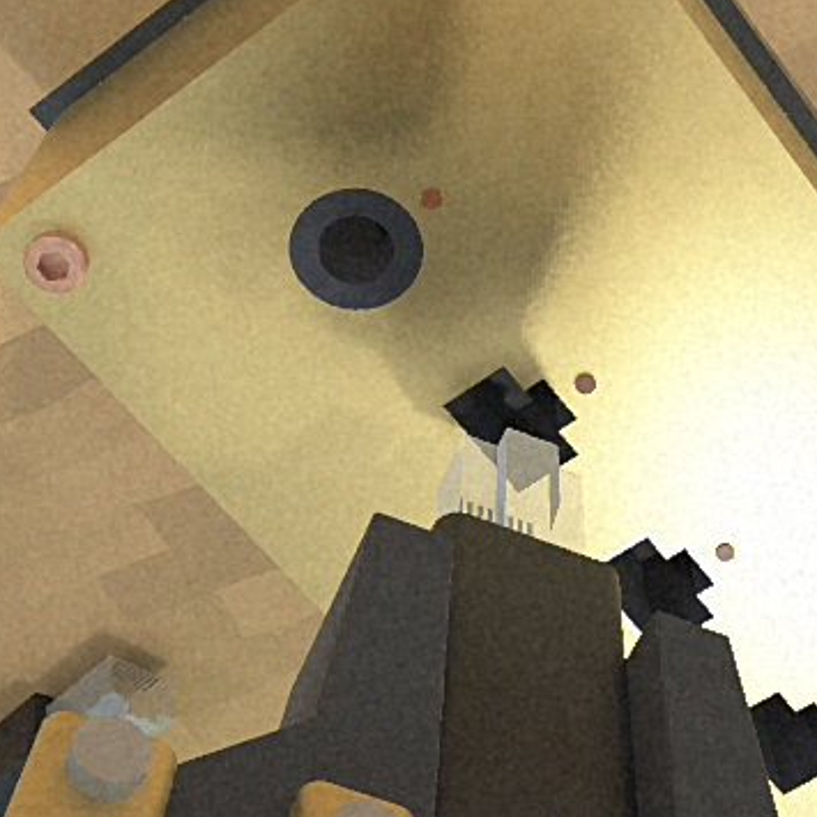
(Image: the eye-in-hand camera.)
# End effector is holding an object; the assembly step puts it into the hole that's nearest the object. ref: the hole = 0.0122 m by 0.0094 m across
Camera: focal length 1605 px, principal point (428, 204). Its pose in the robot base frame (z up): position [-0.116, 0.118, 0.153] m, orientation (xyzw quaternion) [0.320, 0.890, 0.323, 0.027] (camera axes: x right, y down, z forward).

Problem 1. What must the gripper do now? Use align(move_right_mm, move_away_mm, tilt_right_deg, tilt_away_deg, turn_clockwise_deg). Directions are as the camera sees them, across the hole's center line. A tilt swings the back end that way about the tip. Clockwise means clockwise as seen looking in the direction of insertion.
align(0.5, -1.6, 2, -2, 31)
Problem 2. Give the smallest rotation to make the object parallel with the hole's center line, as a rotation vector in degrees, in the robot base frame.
[1, -3, -1]
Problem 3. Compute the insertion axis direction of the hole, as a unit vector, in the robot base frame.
[0.00, 0.29, -0.96]
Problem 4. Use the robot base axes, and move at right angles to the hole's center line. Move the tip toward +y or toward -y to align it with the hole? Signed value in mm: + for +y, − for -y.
-1.0
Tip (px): (509, 481)
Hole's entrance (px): (511, 430)
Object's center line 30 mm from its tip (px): (505, 717)
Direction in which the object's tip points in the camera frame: [0.05, -0.44, 0.90]
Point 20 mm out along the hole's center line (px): (518, 557)
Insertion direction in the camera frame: [0.02, -0.40, 0.92]
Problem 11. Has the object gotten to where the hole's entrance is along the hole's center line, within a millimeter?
No
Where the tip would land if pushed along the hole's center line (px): (507, 444)
